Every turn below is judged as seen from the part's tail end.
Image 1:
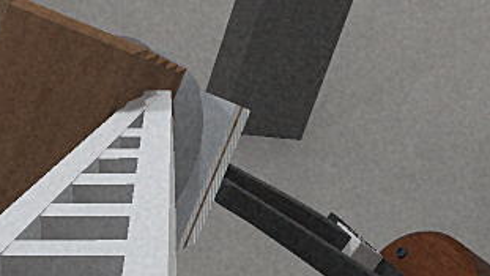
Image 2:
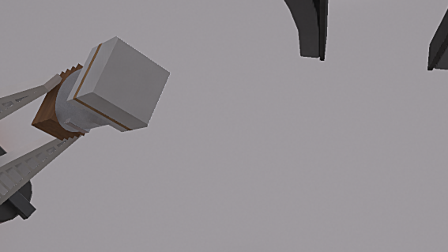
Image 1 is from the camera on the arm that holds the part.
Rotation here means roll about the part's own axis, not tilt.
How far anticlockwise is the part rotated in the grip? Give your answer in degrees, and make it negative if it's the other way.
-22
